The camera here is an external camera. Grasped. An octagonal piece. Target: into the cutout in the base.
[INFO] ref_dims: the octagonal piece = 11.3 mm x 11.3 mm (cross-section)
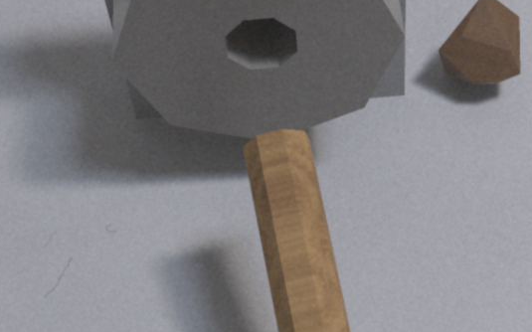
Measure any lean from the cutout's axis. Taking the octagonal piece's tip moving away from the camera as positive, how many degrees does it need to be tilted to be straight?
17.5°

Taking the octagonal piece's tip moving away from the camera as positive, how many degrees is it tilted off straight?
-17.5°

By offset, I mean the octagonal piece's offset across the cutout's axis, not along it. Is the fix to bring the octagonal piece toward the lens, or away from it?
Toward the lens, 4 mm.

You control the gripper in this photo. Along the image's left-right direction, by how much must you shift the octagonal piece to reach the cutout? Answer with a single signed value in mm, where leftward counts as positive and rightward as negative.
+1 mm

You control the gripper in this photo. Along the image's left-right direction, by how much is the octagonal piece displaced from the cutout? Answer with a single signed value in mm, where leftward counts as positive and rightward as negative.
-1 mm

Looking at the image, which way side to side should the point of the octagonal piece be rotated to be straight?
Right
